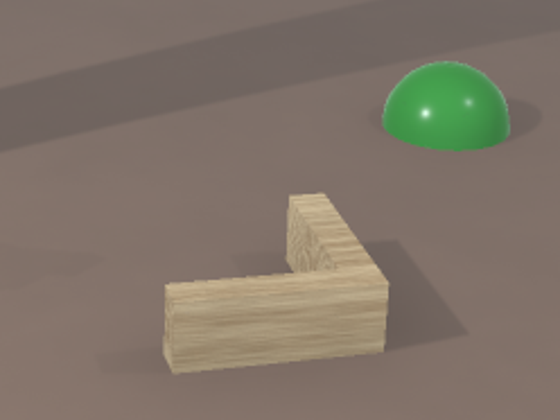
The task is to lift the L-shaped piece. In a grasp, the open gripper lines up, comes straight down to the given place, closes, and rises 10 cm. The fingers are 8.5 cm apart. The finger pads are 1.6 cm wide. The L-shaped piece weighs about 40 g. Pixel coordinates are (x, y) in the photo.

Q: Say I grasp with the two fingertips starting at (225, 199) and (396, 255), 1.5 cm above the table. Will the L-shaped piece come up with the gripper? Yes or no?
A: No
